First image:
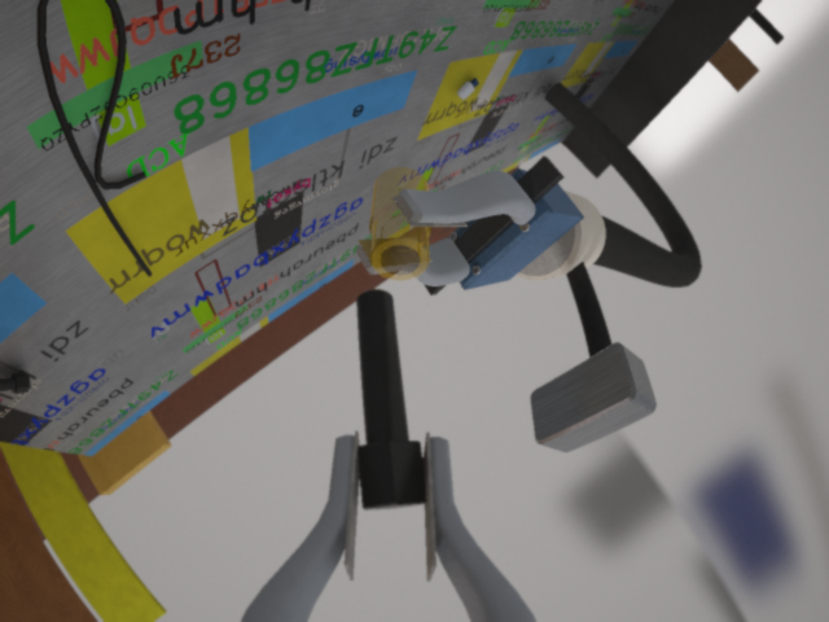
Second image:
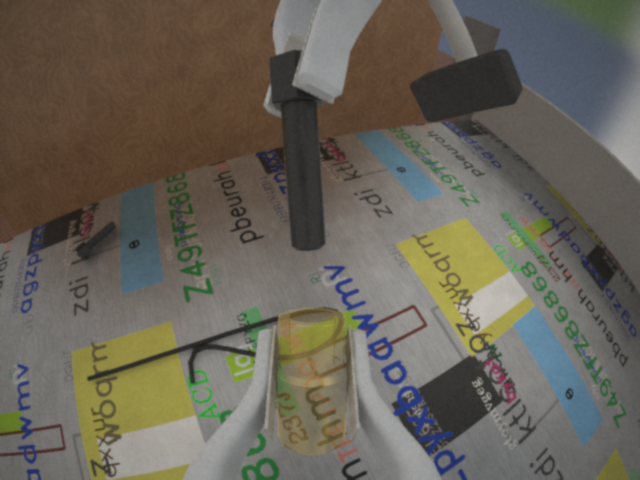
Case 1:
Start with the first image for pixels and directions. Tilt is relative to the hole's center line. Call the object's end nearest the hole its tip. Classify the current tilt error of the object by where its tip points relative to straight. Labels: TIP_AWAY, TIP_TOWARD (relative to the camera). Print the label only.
TIP_TOWARD

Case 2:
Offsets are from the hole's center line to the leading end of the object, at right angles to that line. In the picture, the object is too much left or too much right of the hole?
Too much left

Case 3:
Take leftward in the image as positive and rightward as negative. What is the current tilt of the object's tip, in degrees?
7°

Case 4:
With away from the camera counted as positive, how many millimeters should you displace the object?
3.1 mm
